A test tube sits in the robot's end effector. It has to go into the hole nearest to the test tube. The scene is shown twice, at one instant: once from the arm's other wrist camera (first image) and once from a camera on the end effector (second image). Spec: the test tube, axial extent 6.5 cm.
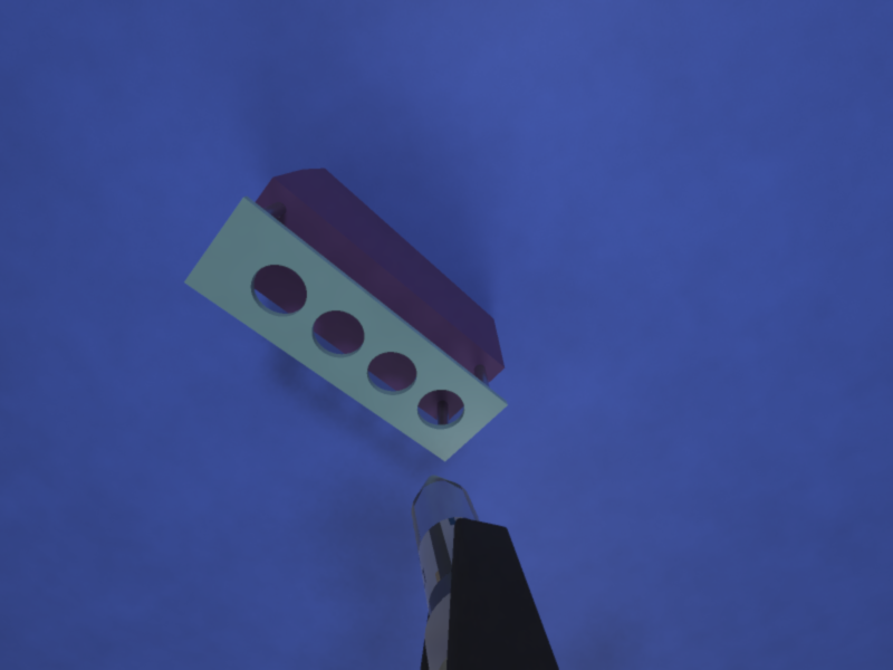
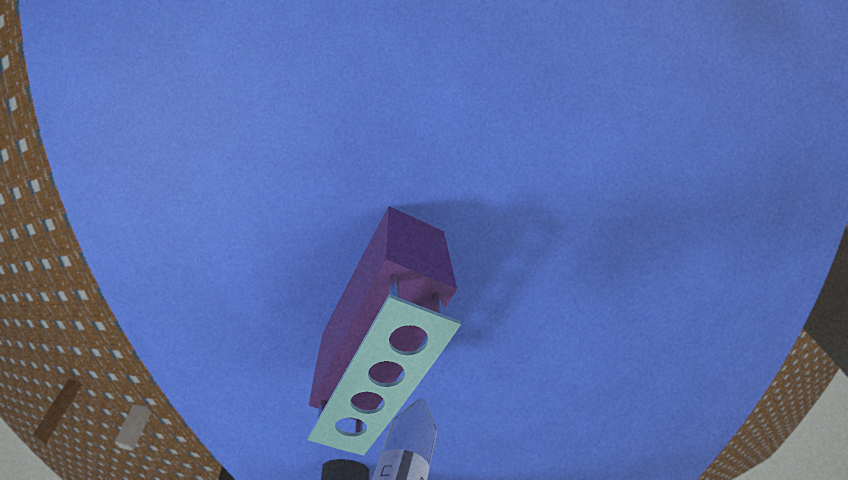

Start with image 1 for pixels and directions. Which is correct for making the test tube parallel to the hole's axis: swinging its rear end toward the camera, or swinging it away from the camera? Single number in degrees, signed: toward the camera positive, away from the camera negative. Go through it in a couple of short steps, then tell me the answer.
Tip at [433, 481]
20 mm back along its center line: [444, 519]
If it were straight, that would be at [433, 535]
The difference has a component of 13.2 px toward the camera
At about 2.76 px/mm, that's 13.2 / 2.76 = 4.8 mm
Its rear end leans asin(4.8 / 20) = 14° that way, so its tip points away from the camera
Final answer: -14
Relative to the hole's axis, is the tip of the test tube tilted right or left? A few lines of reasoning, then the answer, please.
Tip at [433, 481]
20 mm back along its center line: [444, 519]
If it were straight, that would be at [433, 535]
The difference has a component of 11.7 px right
At about 3.8 px/mm, that's 11.7 / 3.8 = 3.1 mm
Its rear end leans asin(3.1 / 20) = 9° that way, so its tip points left
Final answer: Left
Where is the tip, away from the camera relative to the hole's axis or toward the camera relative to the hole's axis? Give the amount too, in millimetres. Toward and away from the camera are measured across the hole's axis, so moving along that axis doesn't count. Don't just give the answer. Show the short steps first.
Image 1: tip at [433, 481], hole at [440, 409]
Image 2: tip at [421, 401], hole at [408, 340]
Let g be the gap along the axis, d the offset away from image 1's camera, and s the offset to the right in image 1
s ≈ -3.1 mm
In image 1 it looks 21.4 mm out along the axis: 0.56 g + 0.83 d + 0.01 s = 21.4
In image 2 it looks 24.6 mm out along the axis: 0.64 g - 0.15 d - 0.75 s = 24.6
Solving: g = 35.3 mm, d = 2.0 mm
Final answer: Away, 2.0 mm
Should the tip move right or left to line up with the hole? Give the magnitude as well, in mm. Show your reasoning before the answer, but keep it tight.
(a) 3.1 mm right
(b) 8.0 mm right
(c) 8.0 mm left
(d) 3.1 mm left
Tip at [433, 481], hole at [440, 409]
Gap along the axis ≈ 35.2 mm
Pushed straight in, it lands at [432, 414]
Its miss has a component of 8.2 px left
Scale that way ≈ 2.64 px/mm
Offset = 8.2 / 2.64 = 3.1 mm
Final answer: a
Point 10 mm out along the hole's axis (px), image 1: [441, 425]
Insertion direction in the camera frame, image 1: [-0.04, -0.41, 0.91]
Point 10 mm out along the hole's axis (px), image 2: [410, 355]
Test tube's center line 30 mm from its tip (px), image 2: [405, 460]
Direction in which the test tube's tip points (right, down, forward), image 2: [0.18, -0.31, 0.93]
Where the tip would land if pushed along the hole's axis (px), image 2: [414, 344]
